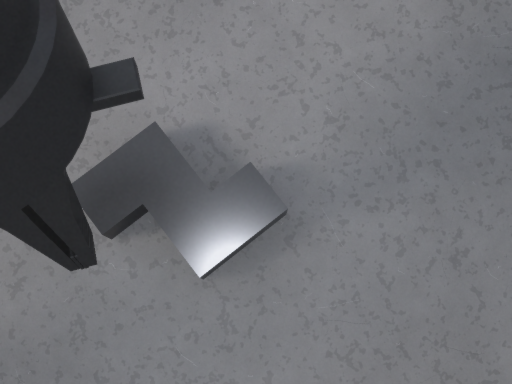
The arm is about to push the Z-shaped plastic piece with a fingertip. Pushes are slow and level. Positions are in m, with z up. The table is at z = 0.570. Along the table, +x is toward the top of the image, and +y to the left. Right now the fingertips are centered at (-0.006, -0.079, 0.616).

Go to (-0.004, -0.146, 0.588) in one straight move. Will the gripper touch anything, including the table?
Yes.
